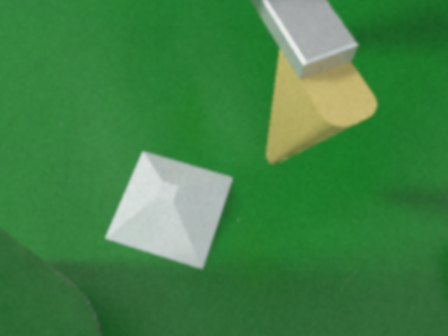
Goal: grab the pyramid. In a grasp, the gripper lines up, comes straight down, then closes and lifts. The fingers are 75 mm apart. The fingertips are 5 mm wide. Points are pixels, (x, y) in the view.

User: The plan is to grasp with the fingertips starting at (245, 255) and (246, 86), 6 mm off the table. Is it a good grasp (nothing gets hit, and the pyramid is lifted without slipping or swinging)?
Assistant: No.
